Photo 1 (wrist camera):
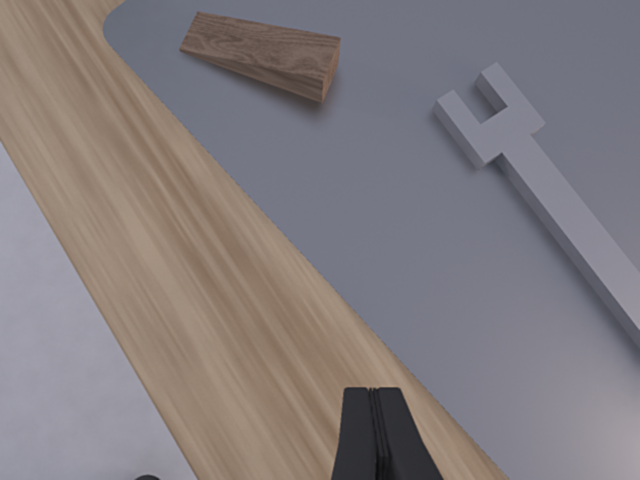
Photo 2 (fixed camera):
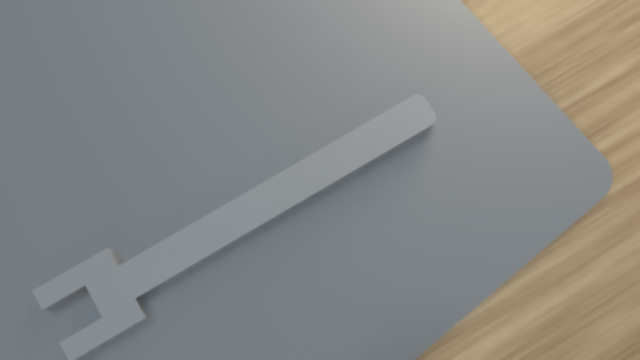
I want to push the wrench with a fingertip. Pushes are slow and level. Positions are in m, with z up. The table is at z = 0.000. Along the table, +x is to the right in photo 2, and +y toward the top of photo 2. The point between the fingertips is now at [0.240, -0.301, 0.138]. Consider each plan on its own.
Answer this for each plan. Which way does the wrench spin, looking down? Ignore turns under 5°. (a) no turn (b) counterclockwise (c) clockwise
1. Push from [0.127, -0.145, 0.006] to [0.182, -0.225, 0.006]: b
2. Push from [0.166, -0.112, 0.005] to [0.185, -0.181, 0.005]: c
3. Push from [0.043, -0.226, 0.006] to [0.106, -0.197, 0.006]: a
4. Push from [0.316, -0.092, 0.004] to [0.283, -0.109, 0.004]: a
